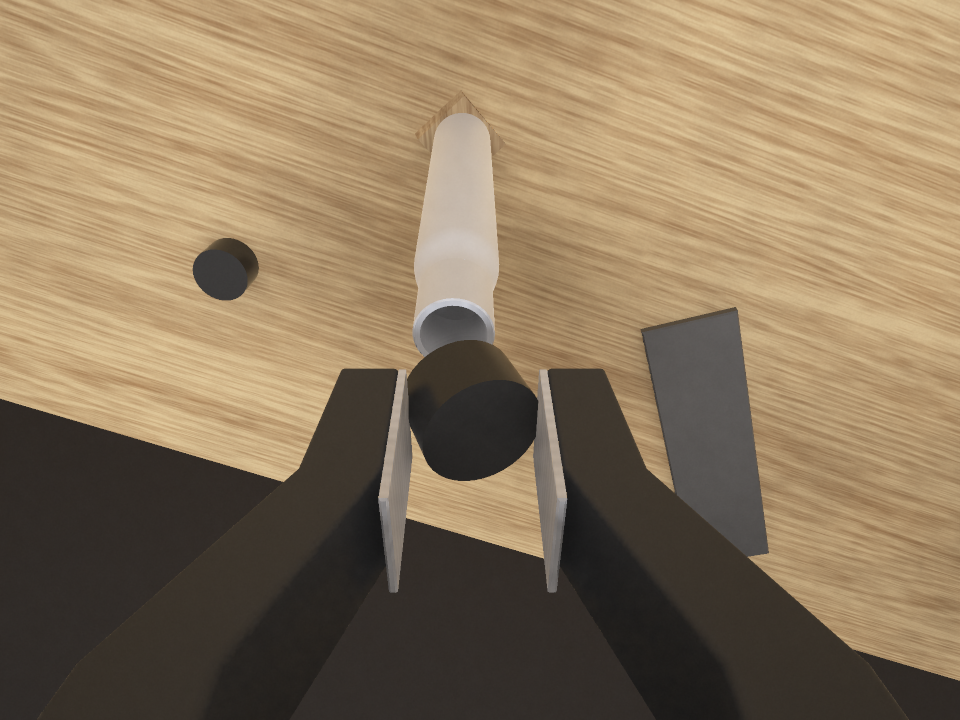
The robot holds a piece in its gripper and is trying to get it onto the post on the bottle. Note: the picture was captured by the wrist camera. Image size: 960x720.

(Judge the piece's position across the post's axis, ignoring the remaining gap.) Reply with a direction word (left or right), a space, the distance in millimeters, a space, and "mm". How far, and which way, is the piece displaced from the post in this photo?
right 1.1 mm
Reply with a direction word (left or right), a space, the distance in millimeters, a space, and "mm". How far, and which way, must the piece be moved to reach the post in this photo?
left 1.1 mm
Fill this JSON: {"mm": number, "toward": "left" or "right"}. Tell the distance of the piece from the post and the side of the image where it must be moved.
{"mm": 1.1, "toward": "left"}
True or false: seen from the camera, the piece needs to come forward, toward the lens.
True
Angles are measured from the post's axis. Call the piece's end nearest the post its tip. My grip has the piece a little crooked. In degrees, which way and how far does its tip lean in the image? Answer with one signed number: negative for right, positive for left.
21°
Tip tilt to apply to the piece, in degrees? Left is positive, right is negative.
-21°
